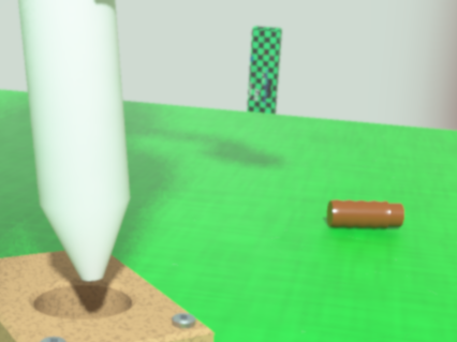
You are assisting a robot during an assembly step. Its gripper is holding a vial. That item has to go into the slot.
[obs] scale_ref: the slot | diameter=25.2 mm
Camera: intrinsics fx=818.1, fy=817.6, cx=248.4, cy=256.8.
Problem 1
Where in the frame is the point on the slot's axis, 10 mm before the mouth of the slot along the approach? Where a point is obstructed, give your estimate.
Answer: (83, 262)

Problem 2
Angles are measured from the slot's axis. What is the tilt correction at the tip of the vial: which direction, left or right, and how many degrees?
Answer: Left, 5°

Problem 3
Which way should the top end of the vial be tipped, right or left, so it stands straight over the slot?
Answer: It should be tipped right.

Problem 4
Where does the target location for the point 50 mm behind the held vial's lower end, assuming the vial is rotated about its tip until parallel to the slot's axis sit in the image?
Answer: (92, 79)

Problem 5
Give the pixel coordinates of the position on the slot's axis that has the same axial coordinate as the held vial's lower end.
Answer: (83, 274)

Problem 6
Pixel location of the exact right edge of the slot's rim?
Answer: (132, 297)

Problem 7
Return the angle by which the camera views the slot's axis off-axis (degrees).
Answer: 68°

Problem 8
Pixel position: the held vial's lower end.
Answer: (92, 277)

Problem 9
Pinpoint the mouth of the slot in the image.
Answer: (83, 298)

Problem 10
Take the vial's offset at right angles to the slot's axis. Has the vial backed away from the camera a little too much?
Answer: No

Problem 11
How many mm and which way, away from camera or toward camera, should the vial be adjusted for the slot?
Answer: 2.1 mm away from the camera.

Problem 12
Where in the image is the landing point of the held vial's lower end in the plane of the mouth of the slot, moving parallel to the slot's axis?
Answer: (92, 301)

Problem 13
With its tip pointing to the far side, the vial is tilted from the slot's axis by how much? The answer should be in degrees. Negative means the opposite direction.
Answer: -5

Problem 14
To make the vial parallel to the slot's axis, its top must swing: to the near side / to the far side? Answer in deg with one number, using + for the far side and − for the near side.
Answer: -5

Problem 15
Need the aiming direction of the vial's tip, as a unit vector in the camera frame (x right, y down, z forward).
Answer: [0.04, 0.97, 0.26]
